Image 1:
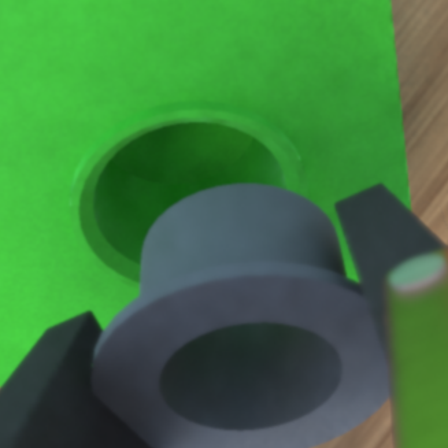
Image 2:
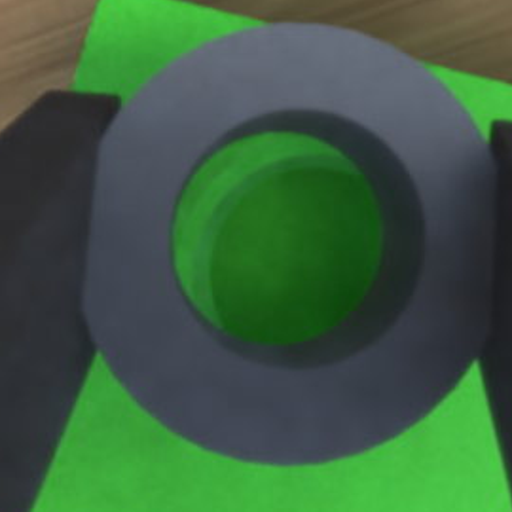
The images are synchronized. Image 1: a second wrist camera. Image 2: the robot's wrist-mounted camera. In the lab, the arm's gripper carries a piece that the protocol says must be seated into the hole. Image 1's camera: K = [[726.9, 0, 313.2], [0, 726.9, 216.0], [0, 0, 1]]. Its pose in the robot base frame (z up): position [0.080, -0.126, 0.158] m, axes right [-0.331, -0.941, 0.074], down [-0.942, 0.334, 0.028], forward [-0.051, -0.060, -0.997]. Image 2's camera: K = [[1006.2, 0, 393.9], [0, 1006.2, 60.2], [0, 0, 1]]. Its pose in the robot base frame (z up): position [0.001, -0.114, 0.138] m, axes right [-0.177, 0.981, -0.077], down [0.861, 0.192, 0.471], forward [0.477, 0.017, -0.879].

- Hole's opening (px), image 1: (194, 211)
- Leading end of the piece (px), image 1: (242, 258)
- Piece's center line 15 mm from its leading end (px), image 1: (249, 340)
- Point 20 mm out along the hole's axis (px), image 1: (210, 306)
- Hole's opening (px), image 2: (317, 276)
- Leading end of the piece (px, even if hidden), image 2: (279, 236)
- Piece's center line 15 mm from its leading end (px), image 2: (293, 236)
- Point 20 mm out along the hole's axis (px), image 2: (320, 283)
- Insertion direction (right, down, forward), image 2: [-0.09, 0.18, 0.98]
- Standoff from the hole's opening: 9 mm
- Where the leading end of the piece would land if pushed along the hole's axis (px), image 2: (281, 237)
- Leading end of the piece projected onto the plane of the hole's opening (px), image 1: (233, 218)
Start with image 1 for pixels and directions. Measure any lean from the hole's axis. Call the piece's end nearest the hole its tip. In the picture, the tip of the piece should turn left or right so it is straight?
left
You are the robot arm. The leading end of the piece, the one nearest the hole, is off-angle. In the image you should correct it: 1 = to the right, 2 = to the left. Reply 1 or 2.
2
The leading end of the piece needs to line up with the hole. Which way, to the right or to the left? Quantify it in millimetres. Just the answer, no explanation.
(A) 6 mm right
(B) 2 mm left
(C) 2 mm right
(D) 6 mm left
D
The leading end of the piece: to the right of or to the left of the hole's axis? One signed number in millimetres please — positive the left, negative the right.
-6
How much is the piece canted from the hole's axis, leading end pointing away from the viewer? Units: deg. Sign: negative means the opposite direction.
-2
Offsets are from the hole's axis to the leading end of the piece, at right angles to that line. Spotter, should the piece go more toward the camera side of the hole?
Yes
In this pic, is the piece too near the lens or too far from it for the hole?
Too far
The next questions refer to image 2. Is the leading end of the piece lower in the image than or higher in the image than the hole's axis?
Higher
